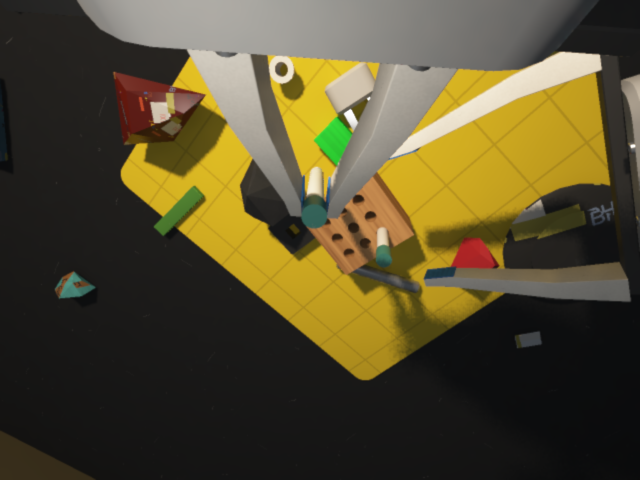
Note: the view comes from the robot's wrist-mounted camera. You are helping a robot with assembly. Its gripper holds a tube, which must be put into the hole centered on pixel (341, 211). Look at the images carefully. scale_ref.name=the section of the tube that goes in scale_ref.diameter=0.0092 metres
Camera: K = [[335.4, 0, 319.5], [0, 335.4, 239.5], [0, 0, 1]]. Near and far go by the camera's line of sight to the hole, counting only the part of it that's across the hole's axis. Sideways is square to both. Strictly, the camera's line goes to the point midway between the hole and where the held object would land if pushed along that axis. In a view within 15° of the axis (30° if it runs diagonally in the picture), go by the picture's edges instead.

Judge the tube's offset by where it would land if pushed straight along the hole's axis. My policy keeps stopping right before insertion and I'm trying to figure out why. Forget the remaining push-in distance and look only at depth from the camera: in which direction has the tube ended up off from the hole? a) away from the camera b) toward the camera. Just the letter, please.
b
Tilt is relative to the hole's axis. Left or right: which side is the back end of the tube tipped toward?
Right
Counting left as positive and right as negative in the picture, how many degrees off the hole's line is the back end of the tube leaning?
-7.1°
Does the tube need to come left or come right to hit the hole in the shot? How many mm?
Right, 28.3 mm
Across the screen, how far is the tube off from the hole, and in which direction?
28.3 mm to the left
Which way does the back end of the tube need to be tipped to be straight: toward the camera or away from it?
The back end needs to be tipped away from the camera.
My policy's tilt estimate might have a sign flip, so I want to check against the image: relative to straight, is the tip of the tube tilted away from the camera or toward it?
The tip is tilted away from the camera.
